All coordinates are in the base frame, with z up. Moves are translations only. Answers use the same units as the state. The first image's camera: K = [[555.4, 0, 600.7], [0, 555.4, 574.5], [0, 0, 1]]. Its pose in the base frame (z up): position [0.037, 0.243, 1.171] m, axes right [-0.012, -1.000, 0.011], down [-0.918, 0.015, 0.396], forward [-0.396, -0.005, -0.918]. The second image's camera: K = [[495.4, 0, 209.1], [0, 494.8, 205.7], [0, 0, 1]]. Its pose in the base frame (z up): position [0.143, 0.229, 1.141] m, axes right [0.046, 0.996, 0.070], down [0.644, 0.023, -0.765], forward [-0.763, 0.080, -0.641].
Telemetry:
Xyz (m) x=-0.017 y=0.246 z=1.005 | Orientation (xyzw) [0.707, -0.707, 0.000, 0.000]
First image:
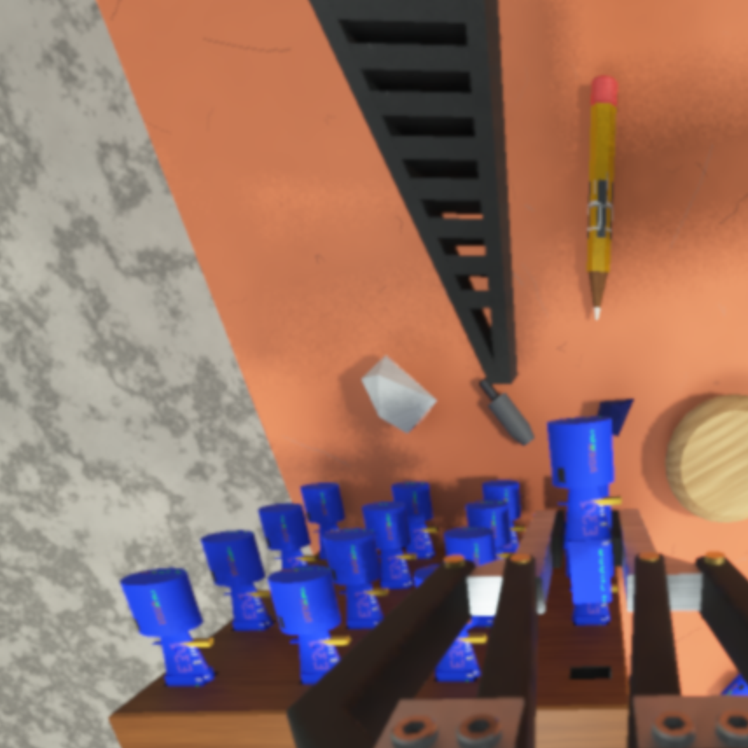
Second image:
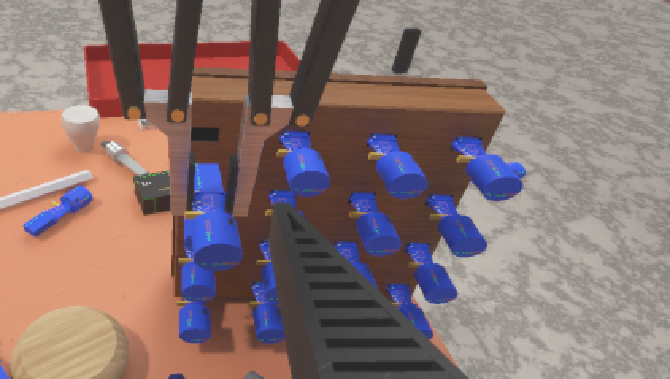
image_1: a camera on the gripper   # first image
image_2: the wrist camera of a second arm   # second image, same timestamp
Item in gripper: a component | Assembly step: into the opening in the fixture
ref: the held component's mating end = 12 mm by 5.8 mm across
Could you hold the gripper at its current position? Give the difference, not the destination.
x=0.000 y=0.000 z=0.000
